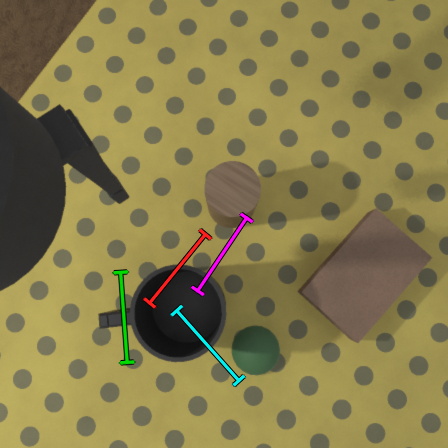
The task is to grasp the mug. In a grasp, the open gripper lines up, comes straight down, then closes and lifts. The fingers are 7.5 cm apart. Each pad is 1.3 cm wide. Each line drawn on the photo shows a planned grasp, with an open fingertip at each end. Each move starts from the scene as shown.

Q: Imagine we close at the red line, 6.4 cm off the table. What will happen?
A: A finger hits the mug on the way in.

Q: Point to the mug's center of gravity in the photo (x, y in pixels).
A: (176, 309)

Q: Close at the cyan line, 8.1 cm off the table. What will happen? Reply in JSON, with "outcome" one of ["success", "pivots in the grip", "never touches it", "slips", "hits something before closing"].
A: {"outcome": "success"}
